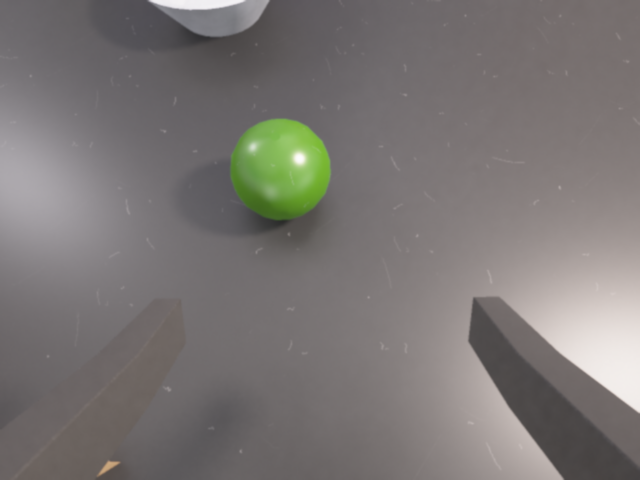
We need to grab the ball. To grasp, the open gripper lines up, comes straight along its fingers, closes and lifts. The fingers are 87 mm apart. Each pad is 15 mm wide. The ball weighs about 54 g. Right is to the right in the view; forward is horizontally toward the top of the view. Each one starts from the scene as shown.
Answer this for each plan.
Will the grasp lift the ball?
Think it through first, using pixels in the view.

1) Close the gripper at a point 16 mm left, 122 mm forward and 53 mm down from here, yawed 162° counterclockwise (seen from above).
Open fingertips: (223, 115) and (371, 149)
Their height above the table: 40 mm
Way in: clear.
The fingers overlap it by 6 mm from their tips.
They meet a corner or a slope.
That's too steep for friction to hold.
Answer: No

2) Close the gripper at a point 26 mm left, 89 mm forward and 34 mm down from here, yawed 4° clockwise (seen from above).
Open fingertips: (180, 154) and (361, 162)
Their height above the table: 59 mm
Way in: clear.
Between the pads: nothing. They close 6 mm short of it.
Answer: No

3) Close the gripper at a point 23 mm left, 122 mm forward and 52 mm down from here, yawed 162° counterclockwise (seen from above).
Open fingertips: (211, 114) and (360, 149)
Their height above the table: 41 mm
Way in: clear.
The fingers overlap it by 7 mm from their tips.
They meet a corner or a slope.
That's too steep for friction to hold.
Answer: No
